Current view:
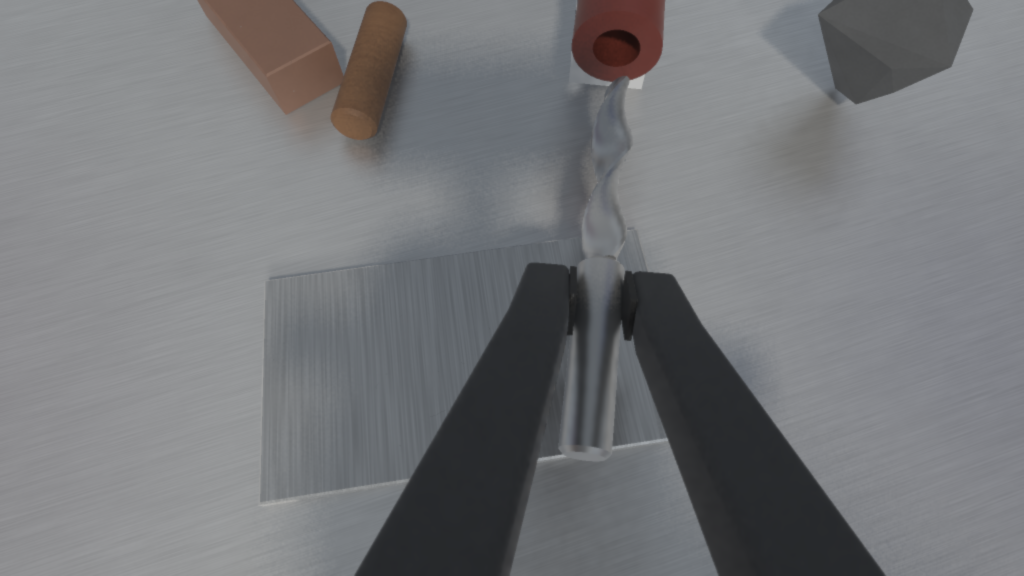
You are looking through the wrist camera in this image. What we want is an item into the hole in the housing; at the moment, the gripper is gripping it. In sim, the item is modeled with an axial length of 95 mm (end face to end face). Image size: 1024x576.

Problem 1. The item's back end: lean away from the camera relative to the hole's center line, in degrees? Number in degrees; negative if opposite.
0
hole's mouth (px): [616, 48]
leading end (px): [616, 89]
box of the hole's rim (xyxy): [592, 29, 640, 66]
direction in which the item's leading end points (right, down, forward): [0.14, -0.90, 0.42]
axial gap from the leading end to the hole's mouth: 14 mm
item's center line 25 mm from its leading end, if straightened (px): [609, 166]
